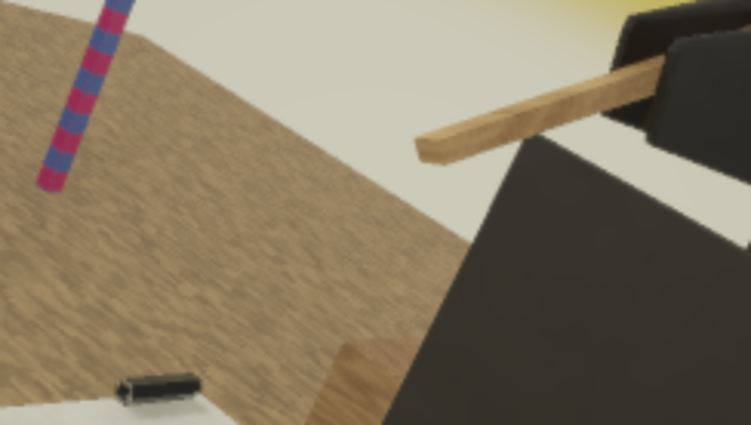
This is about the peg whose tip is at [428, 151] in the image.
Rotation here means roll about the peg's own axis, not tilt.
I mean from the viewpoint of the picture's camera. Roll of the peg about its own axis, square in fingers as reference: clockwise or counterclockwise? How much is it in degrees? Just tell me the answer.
Counterclockwise, 19°

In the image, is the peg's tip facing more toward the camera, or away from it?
Toward

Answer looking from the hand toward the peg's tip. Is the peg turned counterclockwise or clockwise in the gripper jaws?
Clockwise
